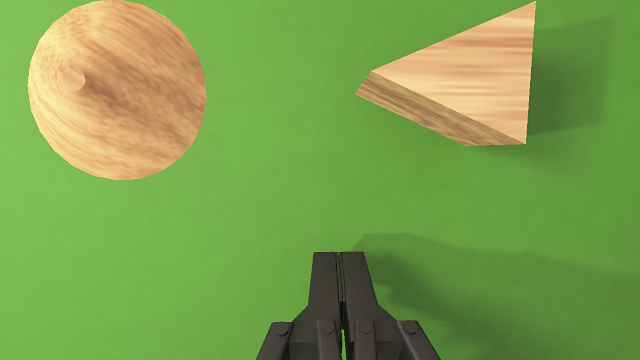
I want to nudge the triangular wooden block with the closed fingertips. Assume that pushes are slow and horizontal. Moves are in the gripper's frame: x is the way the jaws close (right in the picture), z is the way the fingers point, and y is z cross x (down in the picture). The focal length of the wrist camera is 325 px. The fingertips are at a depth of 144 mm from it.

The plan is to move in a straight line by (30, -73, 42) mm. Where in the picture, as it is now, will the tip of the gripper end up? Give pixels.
(409, 72)

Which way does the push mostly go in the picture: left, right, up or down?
up

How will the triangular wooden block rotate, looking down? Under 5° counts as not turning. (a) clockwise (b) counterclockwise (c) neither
a
